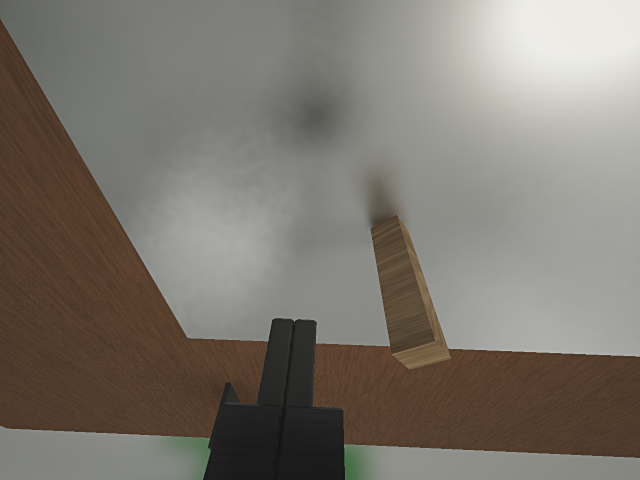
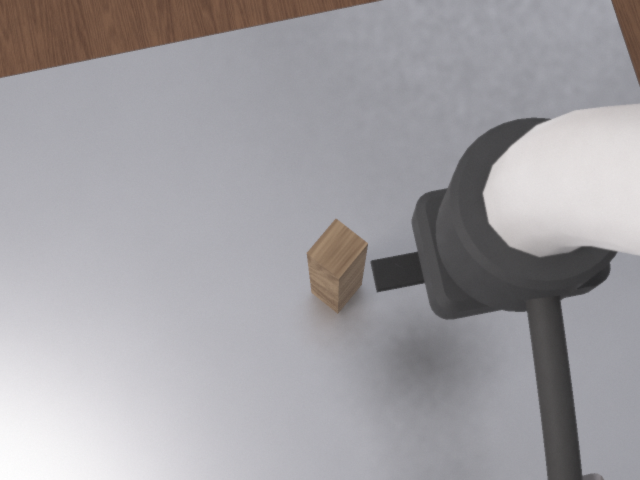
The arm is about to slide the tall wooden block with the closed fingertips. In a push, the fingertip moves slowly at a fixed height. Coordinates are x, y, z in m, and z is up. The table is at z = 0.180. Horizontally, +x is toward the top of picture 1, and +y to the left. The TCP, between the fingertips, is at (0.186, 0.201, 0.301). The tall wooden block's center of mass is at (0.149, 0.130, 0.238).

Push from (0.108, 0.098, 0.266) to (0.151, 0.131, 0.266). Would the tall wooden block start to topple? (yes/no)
yes
